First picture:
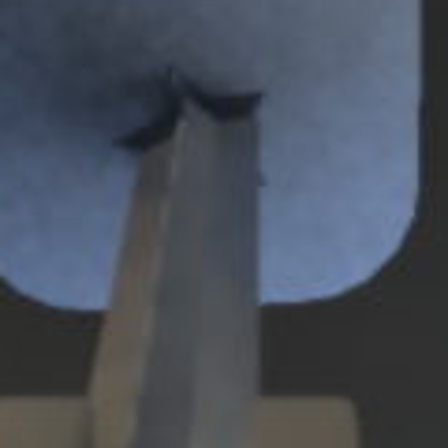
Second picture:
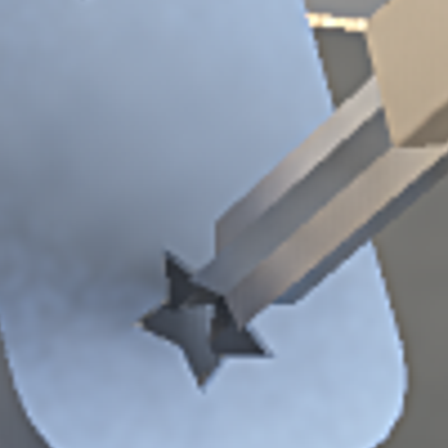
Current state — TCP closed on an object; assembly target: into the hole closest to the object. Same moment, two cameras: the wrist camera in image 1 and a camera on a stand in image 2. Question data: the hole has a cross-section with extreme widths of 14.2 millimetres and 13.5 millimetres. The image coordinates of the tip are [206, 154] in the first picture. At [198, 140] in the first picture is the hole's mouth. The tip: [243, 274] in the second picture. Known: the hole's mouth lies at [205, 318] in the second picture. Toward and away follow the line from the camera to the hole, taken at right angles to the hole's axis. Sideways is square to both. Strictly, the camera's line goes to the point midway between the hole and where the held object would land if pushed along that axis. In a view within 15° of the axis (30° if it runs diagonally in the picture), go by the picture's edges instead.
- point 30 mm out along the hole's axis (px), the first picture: [212, 254]
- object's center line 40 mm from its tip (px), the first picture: [184, 368]
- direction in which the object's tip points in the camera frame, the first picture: [0.00, -0.18, 0.98]
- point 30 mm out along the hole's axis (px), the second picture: [345, 194]
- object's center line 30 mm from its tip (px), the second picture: [370, 162]
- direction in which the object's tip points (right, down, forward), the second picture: [-0.52, 0.41, 0.75]
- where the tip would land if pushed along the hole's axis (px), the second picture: [206, 307]
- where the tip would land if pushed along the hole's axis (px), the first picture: [202, 129]

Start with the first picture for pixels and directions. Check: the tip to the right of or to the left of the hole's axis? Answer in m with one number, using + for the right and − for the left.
0.0006

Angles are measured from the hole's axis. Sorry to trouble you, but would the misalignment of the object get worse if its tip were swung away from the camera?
No

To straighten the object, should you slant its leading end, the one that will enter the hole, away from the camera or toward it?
away

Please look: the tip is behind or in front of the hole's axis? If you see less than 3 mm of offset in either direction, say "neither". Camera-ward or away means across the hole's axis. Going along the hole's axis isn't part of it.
neither

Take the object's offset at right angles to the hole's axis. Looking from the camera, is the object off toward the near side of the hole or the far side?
Near side

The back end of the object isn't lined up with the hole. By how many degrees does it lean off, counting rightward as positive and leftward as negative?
-5°

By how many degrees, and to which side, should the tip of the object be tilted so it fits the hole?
5° to the left
